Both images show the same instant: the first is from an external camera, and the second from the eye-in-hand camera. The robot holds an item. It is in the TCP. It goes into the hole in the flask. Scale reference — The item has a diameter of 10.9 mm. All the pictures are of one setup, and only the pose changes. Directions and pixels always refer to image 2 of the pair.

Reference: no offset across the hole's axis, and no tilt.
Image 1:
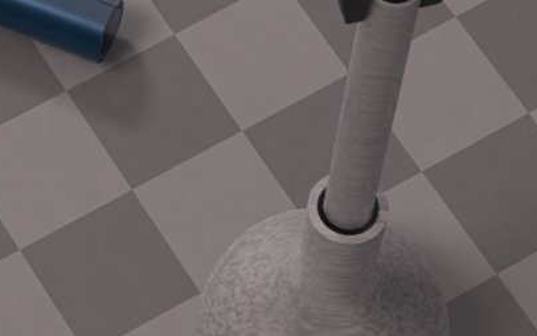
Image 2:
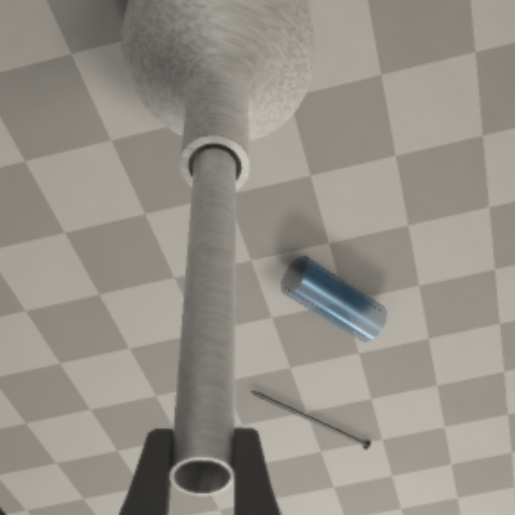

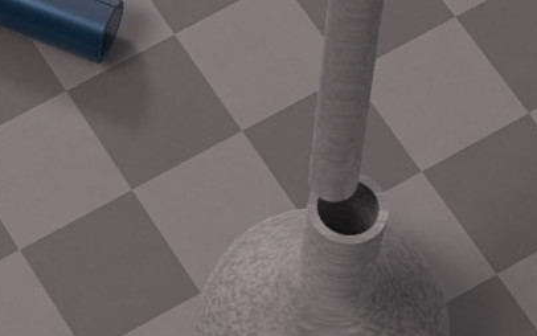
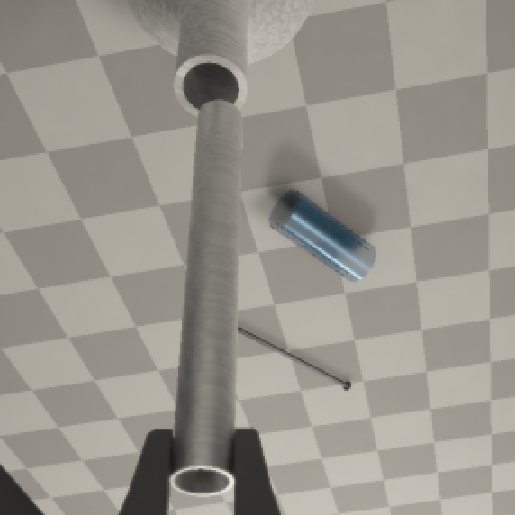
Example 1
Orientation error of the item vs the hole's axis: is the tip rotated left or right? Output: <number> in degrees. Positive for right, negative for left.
0.2
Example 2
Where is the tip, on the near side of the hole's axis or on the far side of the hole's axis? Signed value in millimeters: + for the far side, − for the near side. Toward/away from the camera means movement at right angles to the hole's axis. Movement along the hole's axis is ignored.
4.6
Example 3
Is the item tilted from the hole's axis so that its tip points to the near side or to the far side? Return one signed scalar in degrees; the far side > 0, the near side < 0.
-4.7
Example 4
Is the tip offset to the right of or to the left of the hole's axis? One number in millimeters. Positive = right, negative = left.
2.6
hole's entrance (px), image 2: (210, 88)
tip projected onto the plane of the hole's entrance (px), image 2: (220, 106)
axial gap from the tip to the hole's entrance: 5.6 mm

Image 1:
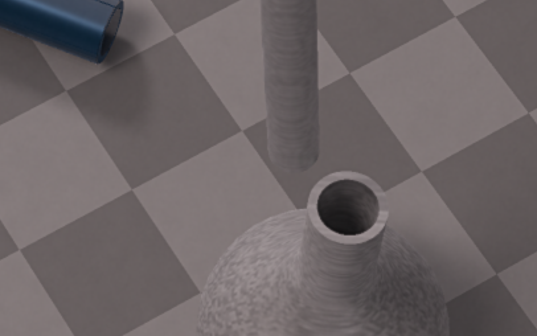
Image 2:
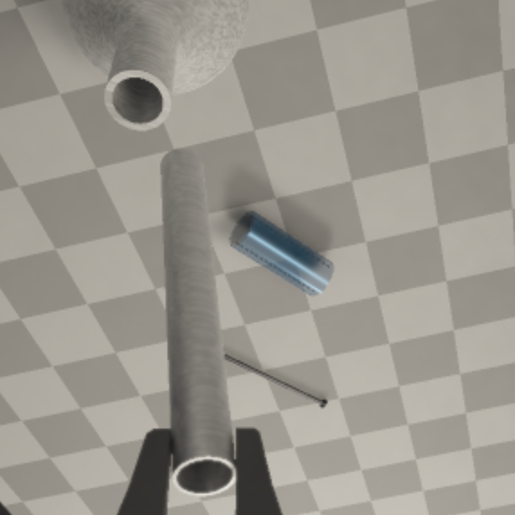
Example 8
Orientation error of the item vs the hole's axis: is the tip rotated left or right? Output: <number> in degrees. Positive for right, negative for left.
-5.1
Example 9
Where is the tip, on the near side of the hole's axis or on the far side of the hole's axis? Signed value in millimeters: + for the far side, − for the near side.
2.0
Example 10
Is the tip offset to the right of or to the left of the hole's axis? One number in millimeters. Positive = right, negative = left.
13.7
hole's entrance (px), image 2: (137, 101)
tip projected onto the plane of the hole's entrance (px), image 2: (186, 117)
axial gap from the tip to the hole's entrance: 25.9 mm

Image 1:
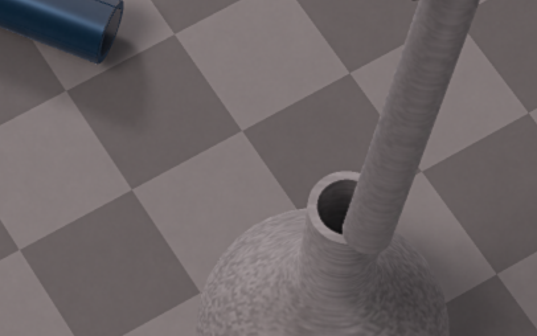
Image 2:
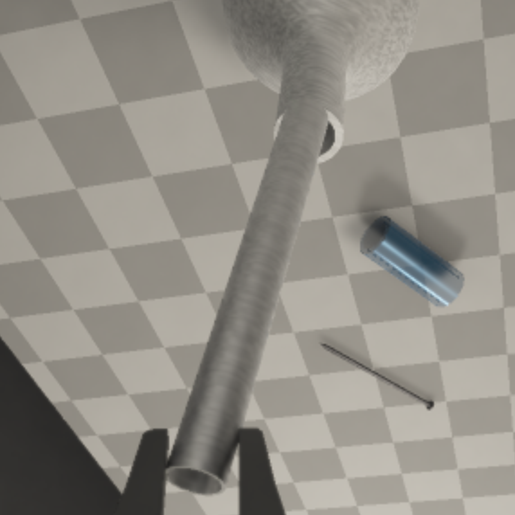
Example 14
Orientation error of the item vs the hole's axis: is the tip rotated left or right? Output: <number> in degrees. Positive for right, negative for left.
7.5
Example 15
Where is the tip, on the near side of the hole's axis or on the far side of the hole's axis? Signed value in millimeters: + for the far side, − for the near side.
-9.7
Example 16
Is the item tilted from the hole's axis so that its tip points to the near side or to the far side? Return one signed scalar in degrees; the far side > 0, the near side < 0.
-6.4
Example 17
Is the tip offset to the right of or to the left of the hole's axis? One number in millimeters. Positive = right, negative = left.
-1.0
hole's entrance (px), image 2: (308, 135)
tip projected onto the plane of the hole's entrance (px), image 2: (308, 101)
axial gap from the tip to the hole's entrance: 6.6 mm

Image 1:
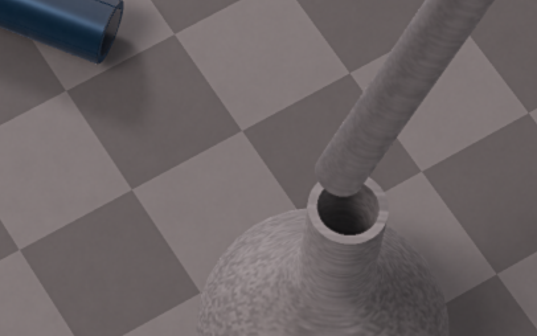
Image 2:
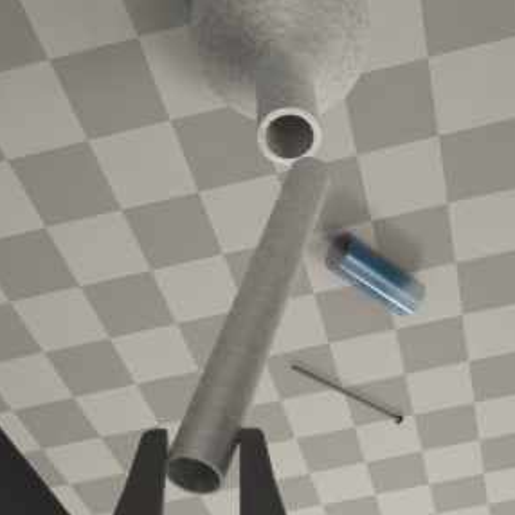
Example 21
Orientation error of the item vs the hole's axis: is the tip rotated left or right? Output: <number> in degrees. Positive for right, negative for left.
15.1
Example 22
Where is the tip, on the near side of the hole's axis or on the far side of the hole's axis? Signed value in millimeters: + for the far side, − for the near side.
-0.7
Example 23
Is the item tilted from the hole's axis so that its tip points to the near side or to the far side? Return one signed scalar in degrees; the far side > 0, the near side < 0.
2.0
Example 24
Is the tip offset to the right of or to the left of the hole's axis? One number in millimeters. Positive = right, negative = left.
4.5
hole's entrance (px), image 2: (289, 137)
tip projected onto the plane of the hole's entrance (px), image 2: (305, 133)
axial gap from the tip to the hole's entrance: 21.4 mm
